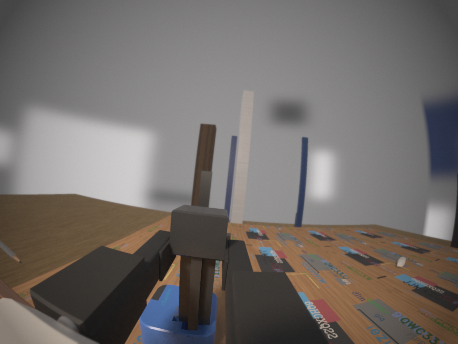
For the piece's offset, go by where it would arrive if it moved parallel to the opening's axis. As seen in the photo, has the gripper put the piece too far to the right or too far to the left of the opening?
It has put it too far to the right.
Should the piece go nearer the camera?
No
